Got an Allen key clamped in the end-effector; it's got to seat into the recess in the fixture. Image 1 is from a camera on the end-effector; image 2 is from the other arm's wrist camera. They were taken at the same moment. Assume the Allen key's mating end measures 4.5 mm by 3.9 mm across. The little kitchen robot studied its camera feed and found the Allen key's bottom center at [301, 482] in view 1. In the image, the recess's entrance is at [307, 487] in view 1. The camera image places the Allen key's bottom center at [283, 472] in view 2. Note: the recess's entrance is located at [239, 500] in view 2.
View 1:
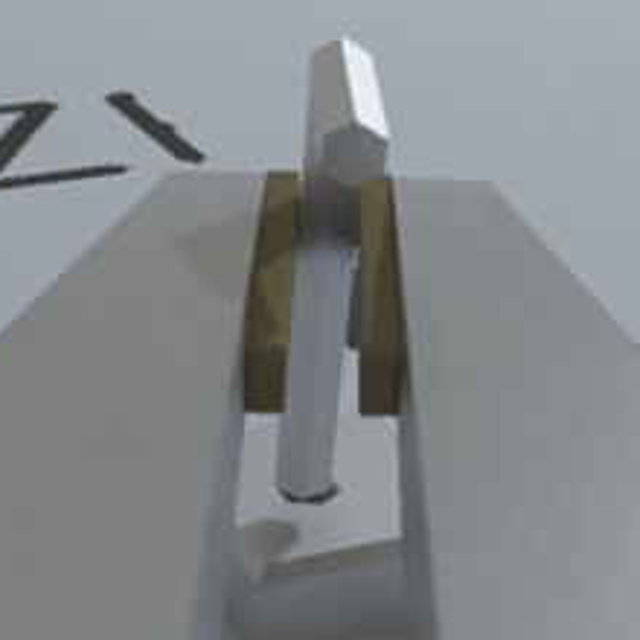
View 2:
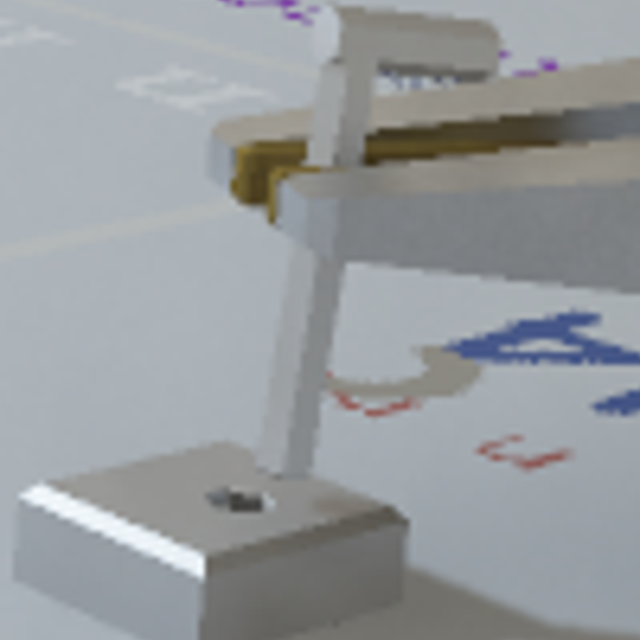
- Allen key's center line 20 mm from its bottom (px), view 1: [326, 232]
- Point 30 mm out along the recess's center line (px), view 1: [319, 93]
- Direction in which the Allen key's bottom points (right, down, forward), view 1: [-0.10, 0.92, 0.39]
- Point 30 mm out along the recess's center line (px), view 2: [276, 82]
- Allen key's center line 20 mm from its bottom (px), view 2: [328, 192]
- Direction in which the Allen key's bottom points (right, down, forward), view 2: [-0.16, 0.98, 0.08]
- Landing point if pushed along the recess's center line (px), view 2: [280, 500]
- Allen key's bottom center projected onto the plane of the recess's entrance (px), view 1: [300, 508]
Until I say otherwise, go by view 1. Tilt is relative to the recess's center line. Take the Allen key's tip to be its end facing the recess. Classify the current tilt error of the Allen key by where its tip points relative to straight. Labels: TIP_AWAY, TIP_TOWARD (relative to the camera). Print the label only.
TIP_AWAY
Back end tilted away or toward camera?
toward
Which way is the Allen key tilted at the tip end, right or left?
Left
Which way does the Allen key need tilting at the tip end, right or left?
Right
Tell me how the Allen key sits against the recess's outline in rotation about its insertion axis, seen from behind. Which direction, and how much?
Clockwise, 19 degrees
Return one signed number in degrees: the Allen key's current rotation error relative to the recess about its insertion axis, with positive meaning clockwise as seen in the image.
19
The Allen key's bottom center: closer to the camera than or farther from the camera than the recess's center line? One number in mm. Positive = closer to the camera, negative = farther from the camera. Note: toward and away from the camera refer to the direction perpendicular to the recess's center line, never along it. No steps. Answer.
2.9
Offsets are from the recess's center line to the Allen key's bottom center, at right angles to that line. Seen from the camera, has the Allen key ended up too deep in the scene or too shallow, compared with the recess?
Too shallow
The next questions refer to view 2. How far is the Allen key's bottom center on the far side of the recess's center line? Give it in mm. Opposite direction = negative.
0.8
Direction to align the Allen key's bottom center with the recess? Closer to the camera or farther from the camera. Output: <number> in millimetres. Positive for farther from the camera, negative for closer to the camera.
-0.8
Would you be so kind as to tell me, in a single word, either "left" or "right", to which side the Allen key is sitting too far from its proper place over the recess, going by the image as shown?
right
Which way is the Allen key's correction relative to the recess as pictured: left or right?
Left
